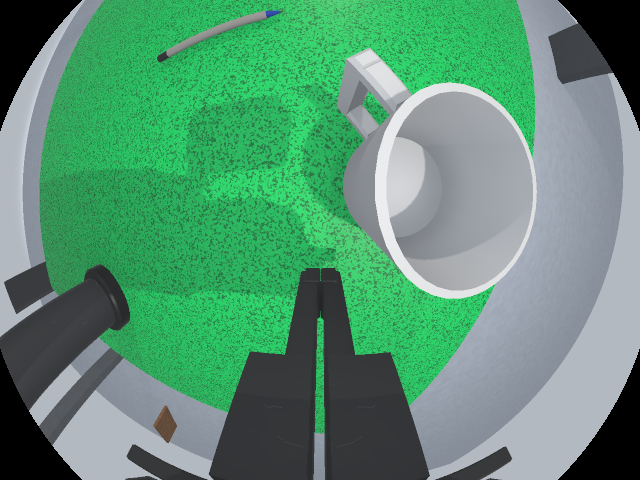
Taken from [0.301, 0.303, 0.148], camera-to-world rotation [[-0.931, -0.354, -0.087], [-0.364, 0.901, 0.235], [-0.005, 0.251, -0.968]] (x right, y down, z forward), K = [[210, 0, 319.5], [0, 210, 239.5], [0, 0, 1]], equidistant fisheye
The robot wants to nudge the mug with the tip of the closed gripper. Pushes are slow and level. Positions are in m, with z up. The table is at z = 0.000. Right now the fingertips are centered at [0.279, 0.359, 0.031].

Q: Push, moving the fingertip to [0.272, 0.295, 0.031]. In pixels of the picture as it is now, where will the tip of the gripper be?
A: [374, 191]

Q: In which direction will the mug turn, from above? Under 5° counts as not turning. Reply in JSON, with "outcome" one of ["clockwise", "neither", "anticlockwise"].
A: {"outcome": "clockwise"}
